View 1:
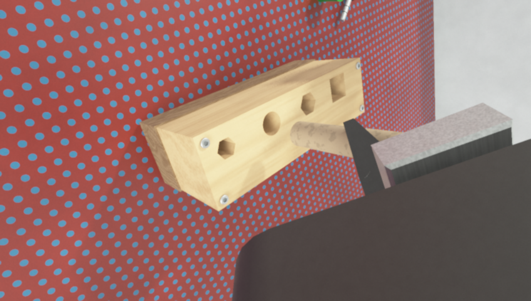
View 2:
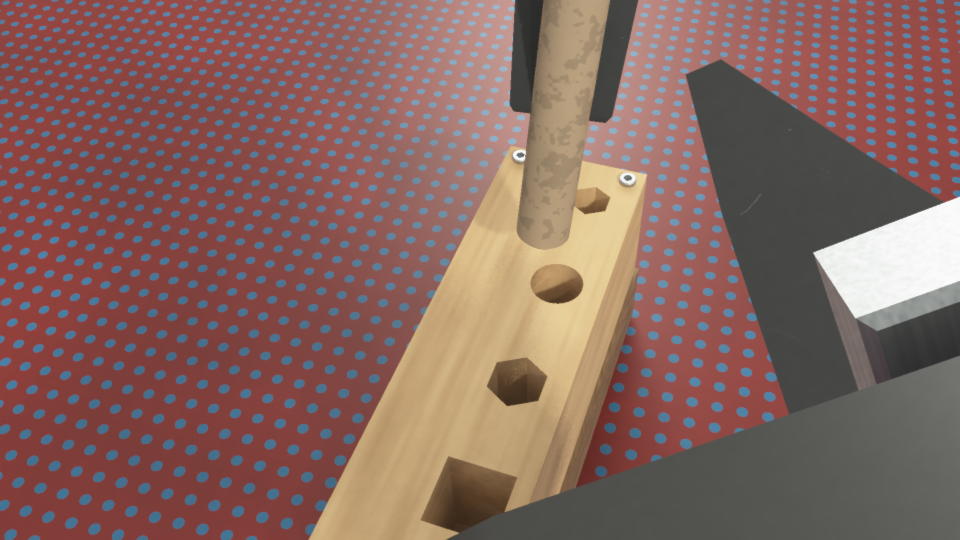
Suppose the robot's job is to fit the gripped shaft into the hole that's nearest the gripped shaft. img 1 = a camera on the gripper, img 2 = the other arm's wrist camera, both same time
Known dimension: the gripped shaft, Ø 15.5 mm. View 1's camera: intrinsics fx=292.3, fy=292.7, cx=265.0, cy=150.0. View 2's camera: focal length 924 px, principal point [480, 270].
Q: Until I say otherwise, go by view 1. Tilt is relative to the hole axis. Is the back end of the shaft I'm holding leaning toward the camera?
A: Yes.
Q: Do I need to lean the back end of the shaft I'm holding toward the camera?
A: No.
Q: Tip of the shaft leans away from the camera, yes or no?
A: Yes
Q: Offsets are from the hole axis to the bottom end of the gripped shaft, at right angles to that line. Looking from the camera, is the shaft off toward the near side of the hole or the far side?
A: Far side
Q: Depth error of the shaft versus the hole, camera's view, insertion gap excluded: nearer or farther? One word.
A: farther
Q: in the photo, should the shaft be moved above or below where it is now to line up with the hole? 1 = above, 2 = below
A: 1
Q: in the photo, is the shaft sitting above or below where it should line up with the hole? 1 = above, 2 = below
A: 2
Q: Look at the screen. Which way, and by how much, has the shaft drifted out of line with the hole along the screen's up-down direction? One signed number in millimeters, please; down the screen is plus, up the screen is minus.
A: +3 mm
